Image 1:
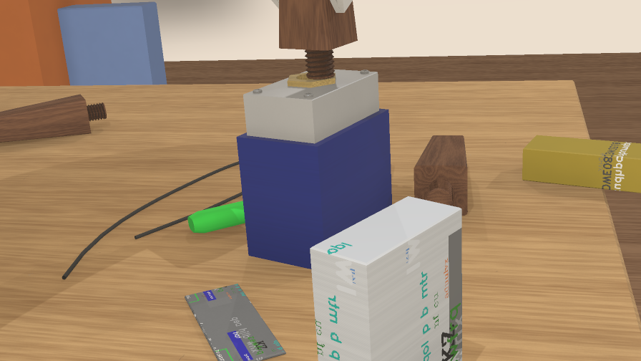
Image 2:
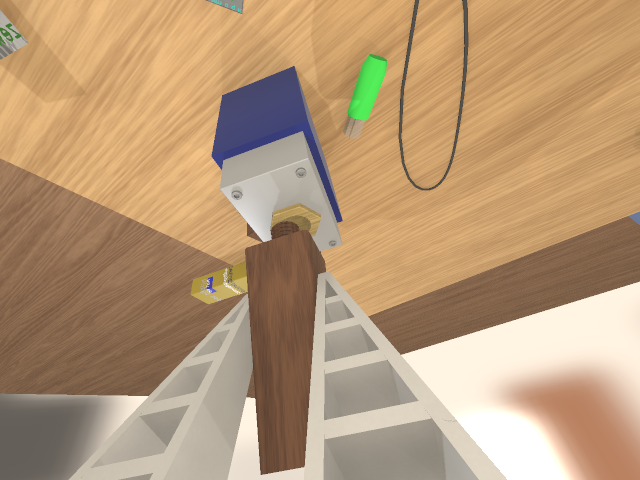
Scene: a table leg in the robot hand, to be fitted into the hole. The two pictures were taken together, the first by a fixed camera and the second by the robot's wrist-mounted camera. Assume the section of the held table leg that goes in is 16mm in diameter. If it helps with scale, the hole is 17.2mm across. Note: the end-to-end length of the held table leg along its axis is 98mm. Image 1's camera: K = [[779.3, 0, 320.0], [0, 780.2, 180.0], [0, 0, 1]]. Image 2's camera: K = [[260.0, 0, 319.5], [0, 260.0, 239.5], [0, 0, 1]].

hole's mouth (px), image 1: (311, 76)
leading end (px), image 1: (320, 76)
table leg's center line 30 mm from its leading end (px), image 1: (317, 20)
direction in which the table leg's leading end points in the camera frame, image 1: [0.06, 0.94, 0.33]
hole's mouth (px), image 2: (295, 226)
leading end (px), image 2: (285, 230)
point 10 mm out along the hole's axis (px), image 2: (297, 241)
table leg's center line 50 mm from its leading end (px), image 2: (293, 318)
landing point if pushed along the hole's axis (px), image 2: (285, 229)
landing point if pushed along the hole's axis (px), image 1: (320, 77)
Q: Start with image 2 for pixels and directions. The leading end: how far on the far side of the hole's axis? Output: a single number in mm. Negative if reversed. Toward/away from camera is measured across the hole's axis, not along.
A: 1.7
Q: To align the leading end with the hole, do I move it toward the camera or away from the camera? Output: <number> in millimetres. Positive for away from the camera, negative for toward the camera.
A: -1.7
